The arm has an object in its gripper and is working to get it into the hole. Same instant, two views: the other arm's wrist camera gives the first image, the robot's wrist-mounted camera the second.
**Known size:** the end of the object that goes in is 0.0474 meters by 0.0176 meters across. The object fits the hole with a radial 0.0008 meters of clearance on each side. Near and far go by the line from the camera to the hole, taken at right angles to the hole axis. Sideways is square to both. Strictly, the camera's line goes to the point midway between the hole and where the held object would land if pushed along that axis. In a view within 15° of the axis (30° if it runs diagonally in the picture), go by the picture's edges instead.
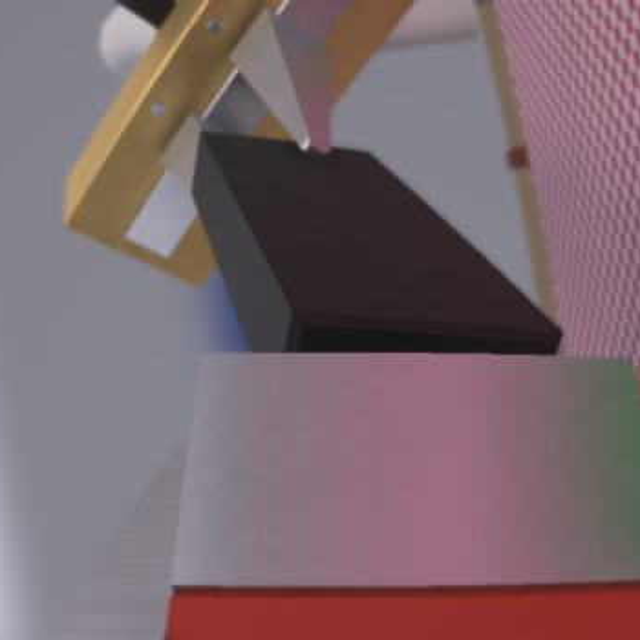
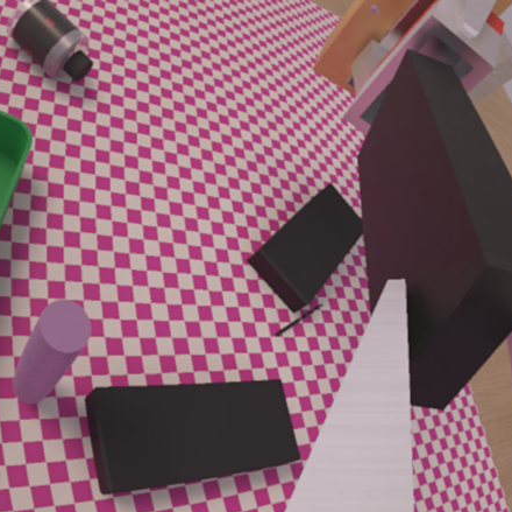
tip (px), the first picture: (428, 374)
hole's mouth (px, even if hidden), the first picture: (412, 425)
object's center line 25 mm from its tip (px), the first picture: (379, 305)
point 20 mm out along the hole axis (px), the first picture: (404, 334)
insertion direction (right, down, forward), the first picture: [0.00, 0.78, -0.62]
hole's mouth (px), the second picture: (413, 92)
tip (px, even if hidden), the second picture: (402, 110)
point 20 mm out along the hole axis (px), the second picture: (401, 117)
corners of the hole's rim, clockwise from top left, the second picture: (434, 34), (474, 67), (395, 144), (359, 116)
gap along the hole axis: 11 mm
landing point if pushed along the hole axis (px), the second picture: (408, 98)
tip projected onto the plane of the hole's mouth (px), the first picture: (434, 425)
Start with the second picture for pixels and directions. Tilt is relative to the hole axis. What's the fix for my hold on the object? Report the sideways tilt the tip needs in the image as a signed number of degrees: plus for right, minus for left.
17°
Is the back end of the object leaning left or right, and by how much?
Right, 17°
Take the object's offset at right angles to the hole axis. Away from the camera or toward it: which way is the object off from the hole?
away
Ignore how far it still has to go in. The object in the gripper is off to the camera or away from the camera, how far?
Away from the camera, 3 mm.
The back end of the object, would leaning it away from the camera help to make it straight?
Yes
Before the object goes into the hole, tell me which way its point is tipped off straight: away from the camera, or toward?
Away
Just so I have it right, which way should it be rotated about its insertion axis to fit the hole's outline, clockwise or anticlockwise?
Clockwise
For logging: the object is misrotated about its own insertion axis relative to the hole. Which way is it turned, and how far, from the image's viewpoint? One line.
counterclockwise 13 degrees
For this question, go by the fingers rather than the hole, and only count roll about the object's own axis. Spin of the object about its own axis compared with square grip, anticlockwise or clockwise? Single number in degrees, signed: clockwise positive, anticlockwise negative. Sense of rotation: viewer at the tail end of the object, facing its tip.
24
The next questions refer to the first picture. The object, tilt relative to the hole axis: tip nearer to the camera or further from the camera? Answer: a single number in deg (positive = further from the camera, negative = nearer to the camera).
-11
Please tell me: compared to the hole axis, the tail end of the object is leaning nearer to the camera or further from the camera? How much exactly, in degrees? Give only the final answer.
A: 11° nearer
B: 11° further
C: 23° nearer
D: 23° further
B
